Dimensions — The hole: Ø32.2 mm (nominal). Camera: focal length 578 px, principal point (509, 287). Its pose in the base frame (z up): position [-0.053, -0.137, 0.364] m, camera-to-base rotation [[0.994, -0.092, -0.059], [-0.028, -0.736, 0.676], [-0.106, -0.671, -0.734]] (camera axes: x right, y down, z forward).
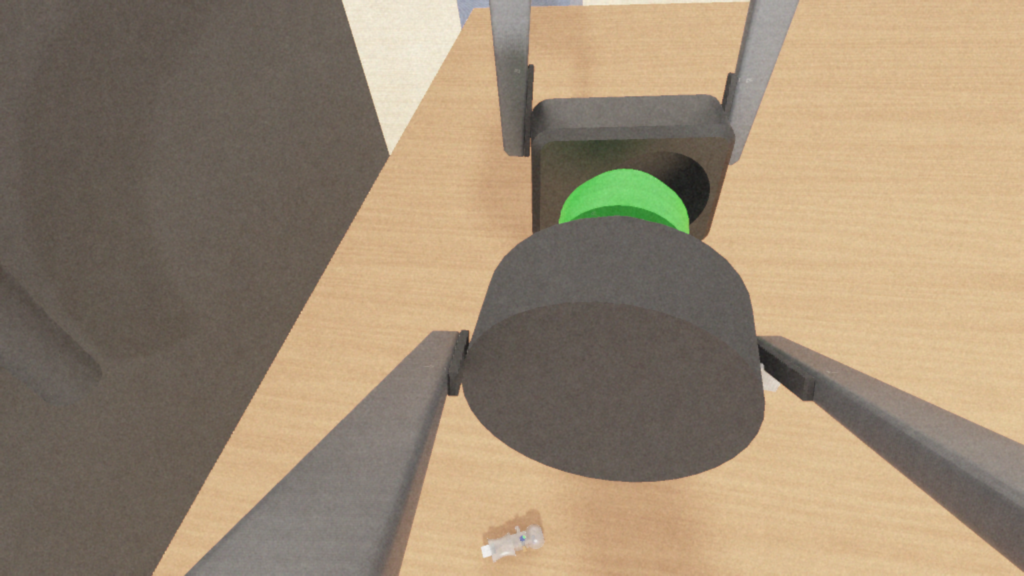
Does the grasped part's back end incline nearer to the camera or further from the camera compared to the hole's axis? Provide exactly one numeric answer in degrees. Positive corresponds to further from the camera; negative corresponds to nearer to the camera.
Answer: -6
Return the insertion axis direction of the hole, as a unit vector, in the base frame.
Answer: [0.03, 1.00, -0.02]
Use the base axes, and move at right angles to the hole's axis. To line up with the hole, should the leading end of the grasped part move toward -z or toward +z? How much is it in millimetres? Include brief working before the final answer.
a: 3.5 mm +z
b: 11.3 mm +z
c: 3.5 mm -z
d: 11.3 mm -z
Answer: Move to the right ≈ 7.8 mm, along [0.97, -0.03, 0.23]
Move further from the camera ≈ 13.5 mm, along [0.22, -0.03, -0.97]
z: 7.8 × 0.23 + 13.5 × -0.97 = -11.3 mm
Answer: d
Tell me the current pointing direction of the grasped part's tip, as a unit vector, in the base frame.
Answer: [0.22, 0.97, -0.07]
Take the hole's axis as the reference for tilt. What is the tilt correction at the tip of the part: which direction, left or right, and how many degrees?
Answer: Left, 10°
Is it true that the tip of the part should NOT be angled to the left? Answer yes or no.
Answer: no
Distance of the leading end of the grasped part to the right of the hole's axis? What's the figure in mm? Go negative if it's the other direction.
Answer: -7.8
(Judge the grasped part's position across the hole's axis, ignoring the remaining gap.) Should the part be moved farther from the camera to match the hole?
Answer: Yes
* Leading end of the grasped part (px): (624, 209)
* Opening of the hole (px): (652, 199)
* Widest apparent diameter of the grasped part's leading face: 95 px
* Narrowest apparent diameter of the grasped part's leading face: 76 px
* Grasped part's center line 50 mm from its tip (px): (608, 361)
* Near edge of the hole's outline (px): (643, 154)
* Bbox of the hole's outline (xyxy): [596, 151, 709, 240]
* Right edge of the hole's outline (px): (709, 184)
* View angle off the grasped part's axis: 36°
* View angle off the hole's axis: 40°
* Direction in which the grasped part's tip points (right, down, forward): [0.20, -0.69, 0.70]
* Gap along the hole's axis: 17.5 mm
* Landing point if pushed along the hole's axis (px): (616, 169)
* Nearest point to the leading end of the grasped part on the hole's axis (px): (663, 239)
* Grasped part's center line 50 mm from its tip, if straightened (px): (657, 371)
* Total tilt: 11°
